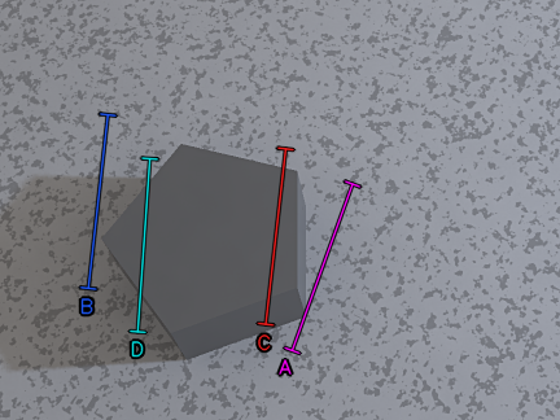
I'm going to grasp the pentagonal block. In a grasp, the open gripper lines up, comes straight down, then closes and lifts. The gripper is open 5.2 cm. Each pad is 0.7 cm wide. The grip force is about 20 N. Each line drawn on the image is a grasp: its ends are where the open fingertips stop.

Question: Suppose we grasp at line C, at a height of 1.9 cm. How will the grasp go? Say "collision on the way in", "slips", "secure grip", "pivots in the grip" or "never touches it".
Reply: secure grip
